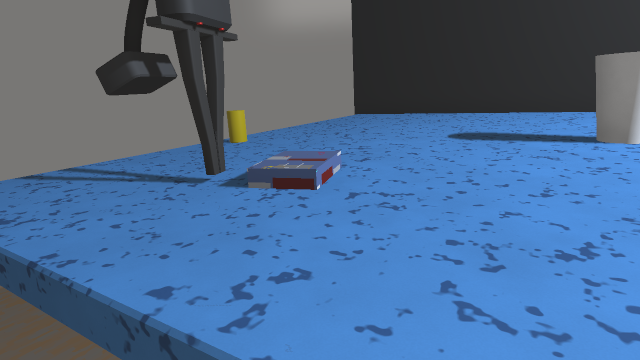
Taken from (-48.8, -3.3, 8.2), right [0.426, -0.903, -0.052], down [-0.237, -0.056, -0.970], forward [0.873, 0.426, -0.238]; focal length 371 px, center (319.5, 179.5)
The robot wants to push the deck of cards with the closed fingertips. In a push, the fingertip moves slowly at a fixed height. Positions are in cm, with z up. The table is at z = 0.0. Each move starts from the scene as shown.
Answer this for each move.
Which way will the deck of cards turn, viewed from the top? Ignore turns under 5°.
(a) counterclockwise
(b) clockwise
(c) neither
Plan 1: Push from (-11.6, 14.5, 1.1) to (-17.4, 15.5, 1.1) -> a
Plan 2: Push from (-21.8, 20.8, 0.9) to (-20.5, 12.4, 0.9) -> a
